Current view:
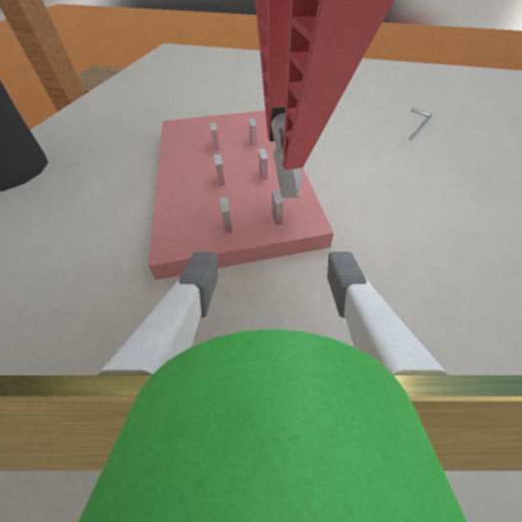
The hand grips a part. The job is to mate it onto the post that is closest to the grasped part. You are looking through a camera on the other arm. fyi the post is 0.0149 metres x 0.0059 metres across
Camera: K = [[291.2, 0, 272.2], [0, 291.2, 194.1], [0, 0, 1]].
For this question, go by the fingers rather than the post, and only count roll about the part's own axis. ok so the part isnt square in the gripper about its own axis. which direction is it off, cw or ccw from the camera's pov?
cw
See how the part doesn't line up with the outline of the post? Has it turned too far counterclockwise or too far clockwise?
clockwise
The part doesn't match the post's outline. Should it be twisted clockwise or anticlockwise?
anticlockwise
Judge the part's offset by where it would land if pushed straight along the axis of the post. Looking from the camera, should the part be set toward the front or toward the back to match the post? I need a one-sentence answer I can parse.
It should be set toward the front.
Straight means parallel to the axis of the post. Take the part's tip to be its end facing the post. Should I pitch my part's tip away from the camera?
Yes.
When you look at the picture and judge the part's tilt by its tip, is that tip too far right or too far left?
The tip is too far right.
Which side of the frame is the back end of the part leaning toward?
Left
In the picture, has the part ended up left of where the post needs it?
No
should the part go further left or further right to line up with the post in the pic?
further left
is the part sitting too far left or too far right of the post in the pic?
too far right
